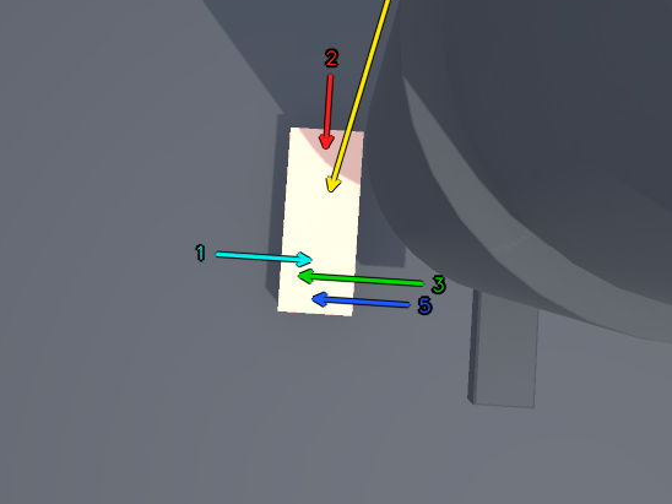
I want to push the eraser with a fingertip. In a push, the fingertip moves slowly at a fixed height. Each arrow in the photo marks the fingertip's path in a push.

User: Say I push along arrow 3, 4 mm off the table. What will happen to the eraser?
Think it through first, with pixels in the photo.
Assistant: The push goes from (421, 283) to (300, 275).
In the photo, it goes mostly left.
The center of mass is at (321, 221).
The push's line passes below the center of mass.
Pushing left, below the center of mass, turns it clockwise.
Answer: It slides, and turns clockwise by about 35° (seen from above).
